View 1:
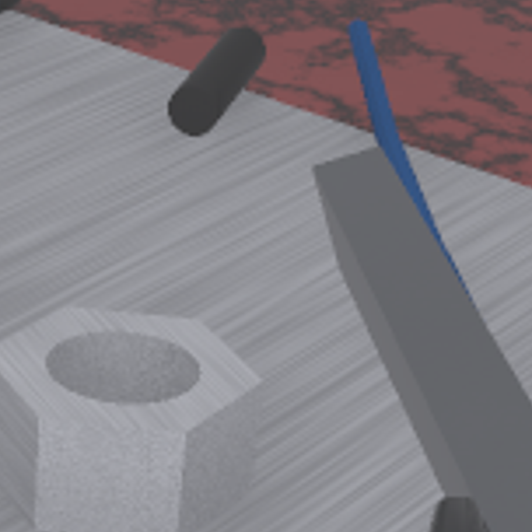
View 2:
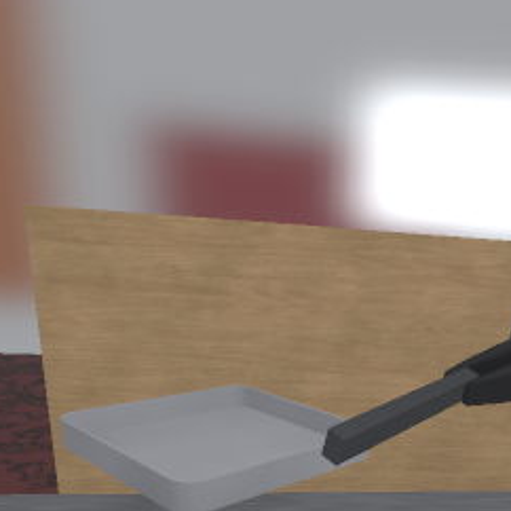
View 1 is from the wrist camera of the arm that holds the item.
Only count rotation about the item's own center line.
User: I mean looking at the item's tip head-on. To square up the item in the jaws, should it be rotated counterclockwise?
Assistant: yes
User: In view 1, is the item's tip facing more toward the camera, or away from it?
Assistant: away
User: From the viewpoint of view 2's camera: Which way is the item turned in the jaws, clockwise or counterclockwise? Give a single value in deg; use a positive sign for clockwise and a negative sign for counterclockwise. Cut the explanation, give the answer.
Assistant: 13
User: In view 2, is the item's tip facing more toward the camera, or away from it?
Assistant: toward
